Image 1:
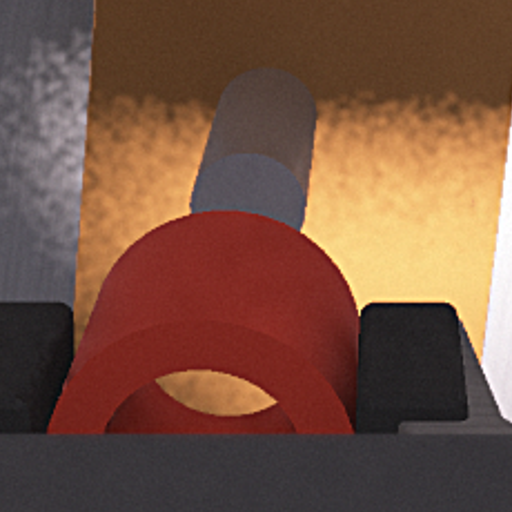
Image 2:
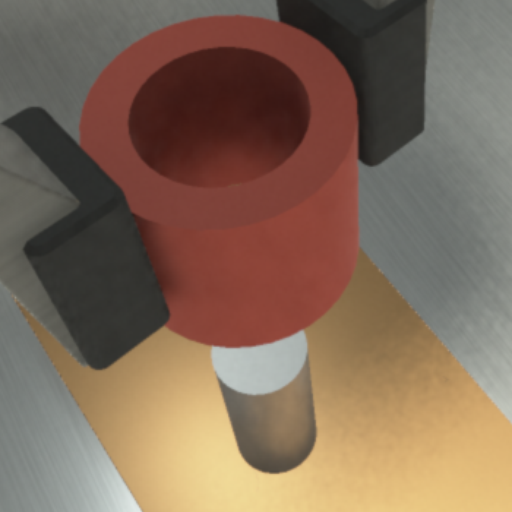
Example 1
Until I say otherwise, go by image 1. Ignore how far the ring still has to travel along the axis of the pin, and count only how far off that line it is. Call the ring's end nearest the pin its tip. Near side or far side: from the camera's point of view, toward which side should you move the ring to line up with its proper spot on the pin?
Near side
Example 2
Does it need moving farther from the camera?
No.
